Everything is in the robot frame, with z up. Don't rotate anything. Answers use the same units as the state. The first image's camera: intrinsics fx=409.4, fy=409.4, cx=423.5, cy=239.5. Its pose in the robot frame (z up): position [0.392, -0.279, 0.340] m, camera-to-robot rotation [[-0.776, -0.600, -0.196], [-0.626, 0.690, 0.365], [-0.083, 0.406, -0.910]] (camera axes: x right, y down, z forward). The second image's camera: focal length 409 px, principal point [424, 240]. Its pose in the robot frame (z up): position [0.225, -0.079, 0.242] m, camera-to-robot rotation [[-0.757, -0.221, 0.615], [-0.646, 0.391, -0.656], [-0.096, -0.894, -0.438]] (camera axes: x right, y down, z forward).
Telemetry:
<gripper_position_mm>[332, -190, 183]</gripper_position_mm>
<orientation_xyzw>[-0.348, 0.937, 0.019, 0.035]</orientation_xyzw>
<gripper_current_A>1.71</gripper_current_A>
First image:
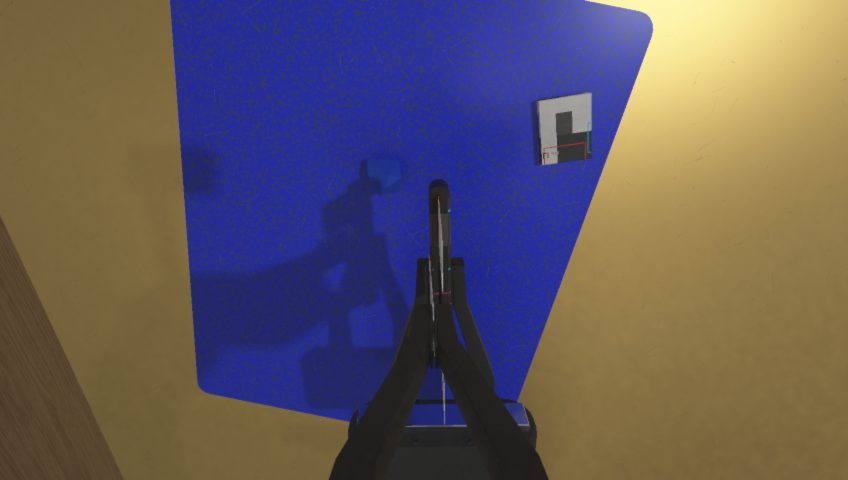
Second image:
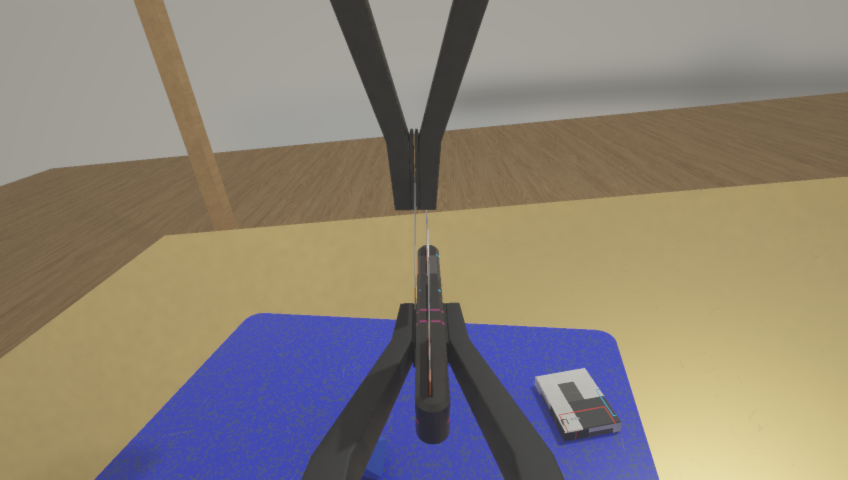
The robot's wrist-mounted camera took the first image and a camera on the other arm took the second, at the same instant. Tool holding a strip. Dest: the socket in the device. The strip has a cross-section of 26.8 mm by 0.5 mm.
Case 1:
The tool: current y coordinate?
-190
